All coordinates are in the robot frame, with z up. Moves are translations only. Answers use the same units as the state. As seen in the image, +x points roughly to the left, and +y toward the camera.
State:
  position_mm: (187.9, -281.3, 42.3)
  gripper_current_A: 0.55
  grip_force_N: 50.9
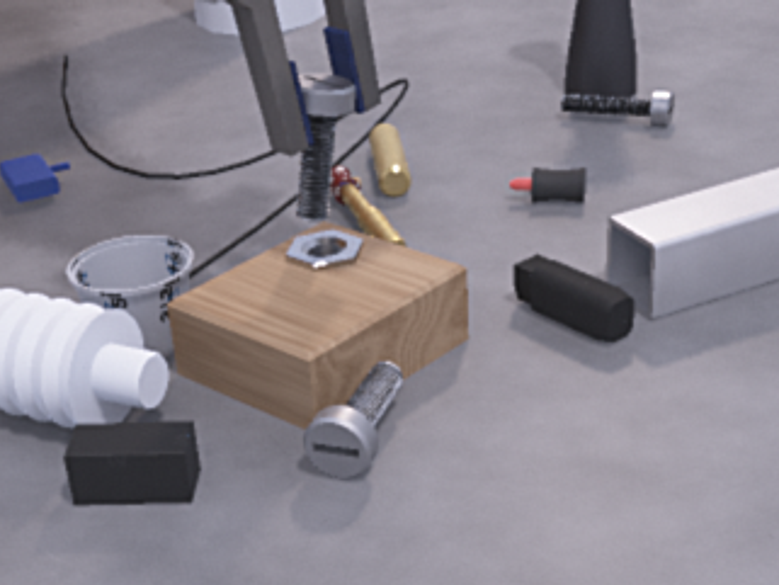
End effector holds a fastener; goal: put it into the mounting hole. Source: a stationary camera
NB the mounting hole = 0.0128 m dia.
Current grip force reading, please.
50.9 N

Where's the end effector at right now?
(187.9, -281.3, 42.3)

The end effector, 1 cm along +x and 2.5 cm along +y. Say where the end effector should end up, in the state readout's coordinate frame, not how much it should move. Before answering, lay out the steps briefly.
Now at (187.9, -281.3, 42.3)
Move by (10.0, 25.0, 0.0)
x: 187.9 + 10.0 = 197.9
y: -281.3 + 25.0 = -256.3
z: 42.3 + 0.0 = 42.3
So: (197.9, -256.3, 42.3)
